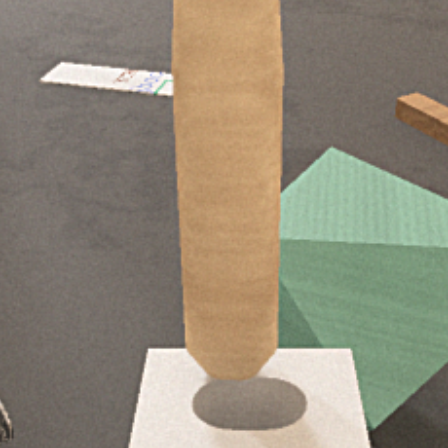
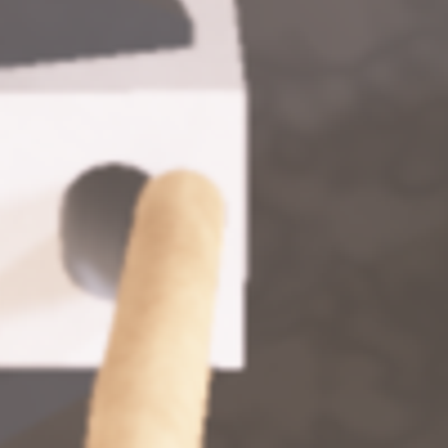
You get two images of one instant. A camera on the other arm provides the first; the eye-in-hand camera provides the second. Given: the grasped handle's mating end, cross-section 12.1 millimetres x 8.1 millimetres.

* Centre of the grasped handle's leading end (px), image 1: x=231, y=367
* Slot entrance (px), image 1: x=249, y=402
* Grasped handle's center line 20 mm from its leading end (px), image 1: x=229, y=240
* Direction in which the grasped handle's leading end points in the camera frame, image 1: [0.00, 0.86, 0.52]
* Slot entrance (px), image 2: x=115, y=232
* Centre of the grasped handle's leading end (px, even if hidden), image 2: x=183, y=212
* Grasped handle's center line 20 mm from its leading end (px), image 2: x=167, y=302
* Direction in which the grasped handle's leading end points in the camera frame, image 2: [0.16, -0.33, 0.93]
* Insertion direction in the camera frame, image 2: [0.09, -0.33, 0.94]
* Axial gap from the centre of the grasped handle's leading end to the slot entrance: 0.7 mm
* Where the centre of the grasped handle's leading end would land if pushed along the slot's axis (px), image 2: x=183, y=209
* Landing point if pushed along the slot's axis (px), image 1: x=231, y=371
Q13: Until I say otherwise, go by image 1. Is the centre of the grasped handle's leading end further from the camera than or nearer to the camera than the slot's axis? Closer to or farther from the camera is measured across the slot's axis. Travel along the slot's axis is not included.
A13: Further
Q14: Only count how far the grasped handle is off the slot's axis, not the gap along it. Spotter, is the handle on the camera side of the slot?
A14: No
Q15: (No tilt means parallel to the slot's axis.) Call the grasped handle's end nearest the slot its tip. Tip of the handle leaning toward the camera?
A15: No
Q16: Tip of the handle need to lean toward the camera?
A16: Yes
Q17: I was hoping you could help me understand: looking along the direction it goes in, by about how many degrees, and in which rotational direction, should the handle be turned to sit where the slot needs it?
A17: 5° counterclockwise
